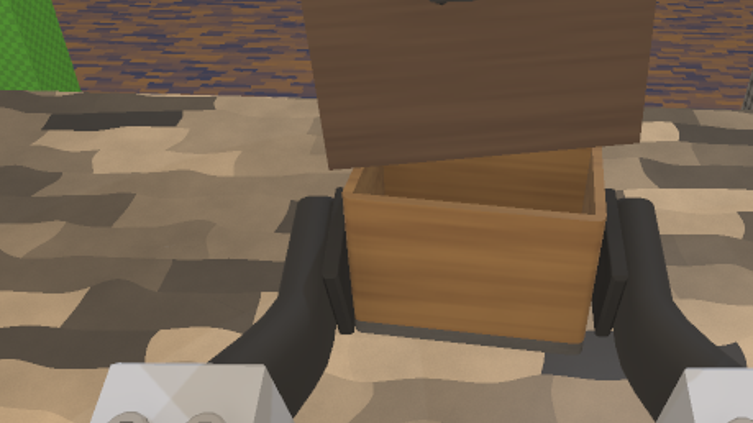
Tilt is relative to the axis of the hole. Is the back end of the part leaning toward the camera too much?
No

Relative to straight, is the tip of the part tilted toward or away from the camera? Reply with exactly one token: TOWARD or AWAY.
TOWARD

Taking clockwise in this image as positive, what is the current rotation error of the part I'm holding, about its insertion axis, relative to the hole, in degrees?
-13°

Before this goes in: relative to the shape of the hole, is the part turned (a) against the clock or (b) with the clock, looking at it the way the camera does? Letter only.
a

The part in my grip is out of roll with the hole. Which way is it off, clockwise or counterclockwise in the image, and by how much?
Counterclockwise, by 13°.

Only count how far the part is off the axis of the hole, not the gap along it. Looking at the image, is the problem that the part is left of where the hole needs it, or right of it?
It's left of it.

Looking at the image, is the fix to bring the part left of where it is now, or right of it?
The fix is to bring it right.

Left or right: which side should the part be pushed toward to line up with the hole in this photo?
right

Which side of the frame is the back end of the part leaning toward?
Left

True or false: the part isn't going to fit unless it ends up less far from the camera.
False

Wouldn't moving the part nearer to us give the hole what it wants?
No
